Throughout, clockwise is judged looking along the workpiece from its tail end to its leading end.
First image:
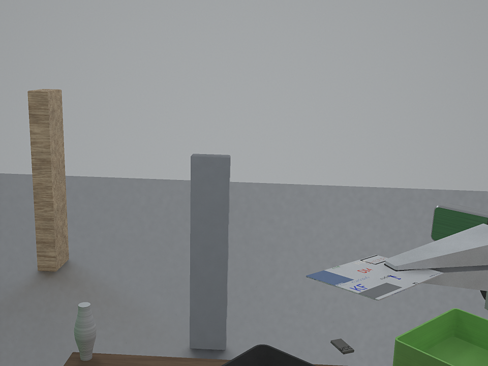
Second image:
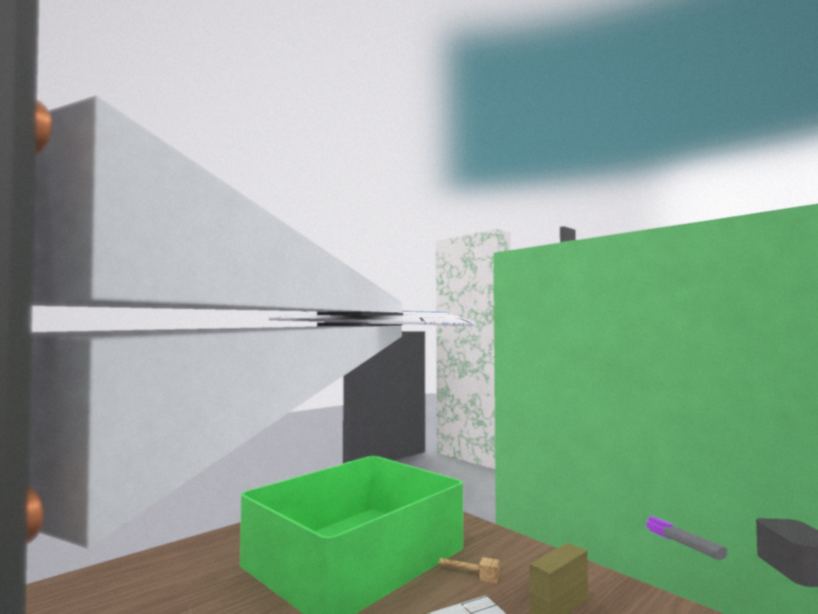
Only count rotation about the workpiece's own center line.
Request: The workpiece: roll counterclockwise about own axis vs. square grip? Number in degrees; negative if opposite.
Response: -1.6
